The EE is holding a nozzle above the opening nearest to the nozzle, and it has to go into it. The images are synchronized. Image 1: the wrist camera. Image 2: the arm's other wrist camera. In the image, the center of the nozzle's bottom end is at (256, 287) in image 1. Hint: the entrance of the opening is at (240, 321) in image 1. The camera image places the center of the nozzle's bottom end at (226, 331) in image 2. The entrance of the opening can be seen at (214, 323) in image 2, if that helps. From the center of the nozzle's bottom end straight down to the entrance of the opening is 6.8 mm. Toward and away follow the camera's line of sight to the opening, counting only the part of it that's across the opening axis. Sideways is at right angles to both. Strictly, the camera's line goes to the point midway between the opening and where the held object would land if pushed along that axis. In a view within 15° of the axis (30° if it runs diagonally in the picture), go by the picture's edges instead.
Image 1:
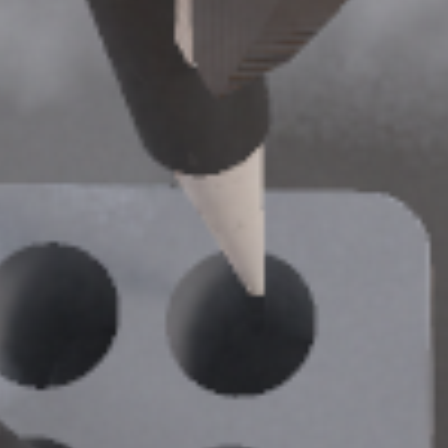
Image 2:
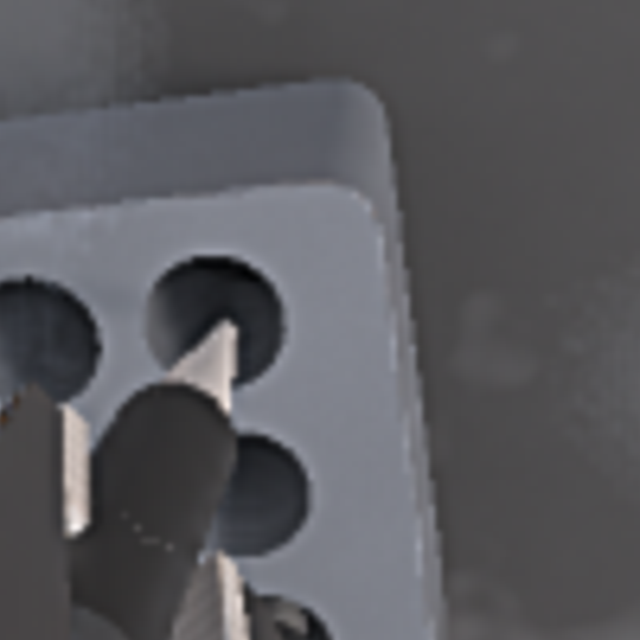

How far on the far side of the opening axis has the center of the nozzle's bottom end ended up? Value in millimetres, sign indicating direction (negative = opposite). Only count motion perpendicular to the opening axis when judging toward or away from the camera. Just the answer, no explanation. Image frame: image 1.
0.4
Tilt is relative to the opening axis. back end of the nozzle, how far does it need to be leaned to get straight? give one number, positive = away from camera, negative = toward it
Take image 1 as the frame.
-6°
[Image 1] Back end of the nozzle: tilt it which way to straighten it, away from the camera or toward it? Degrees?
Toward the camera, 6°
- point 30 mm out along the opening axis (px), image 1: (196, 224)
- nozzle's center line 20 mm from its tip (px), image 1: (227, 193)
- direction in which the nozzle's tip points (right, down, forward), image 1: [0.15, 0.47, 0.87]
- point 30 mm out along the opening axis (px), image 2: (178, 449)
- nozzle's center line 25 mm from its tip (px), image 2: (189, 409)
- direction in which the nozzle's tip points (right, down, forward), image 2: [0.11, -0.27, 0.96]
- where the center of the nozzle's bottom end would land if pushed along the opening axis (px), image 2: (233, 307)
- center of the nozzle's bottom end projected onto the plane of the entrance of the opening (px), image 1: (264, 306)
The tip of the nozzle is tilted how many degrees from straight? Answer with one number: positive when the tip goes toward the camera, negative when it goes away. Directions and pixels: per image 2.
-5°
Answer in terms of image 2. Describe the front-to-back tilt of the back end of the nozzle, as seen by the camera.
Leaning toward the camera
